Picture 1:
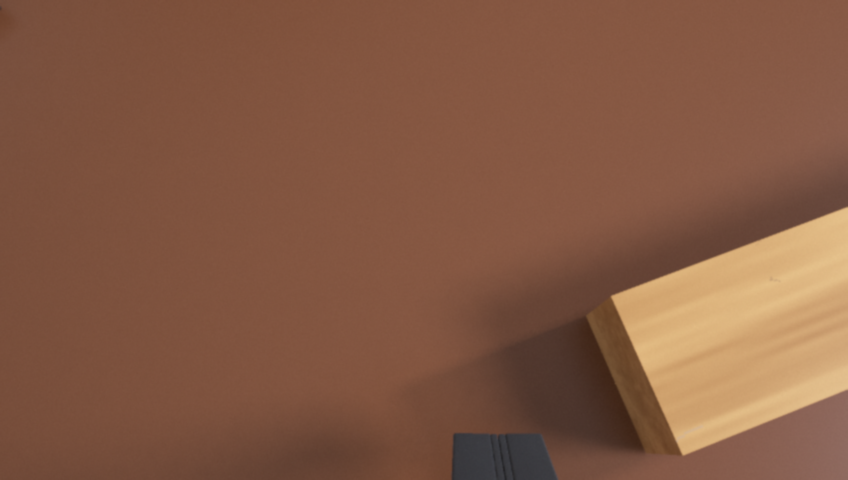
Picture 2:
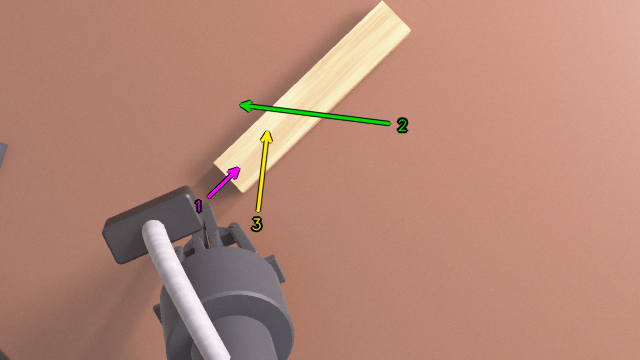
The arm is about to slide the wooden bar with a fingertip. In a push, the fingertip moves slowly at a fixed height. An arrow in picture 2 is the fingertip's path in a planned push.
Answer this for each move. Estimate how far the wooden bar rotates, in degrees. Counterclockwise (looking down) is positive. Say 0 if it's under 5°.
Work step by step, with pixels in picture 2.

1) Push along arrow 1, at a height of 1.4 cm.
Center of mass: [312, 97]
Path: [208, 196] to [237, 169]
The line of the push goes through the center of mass.
That leaves almost no lever to turn it.
Answer: 0
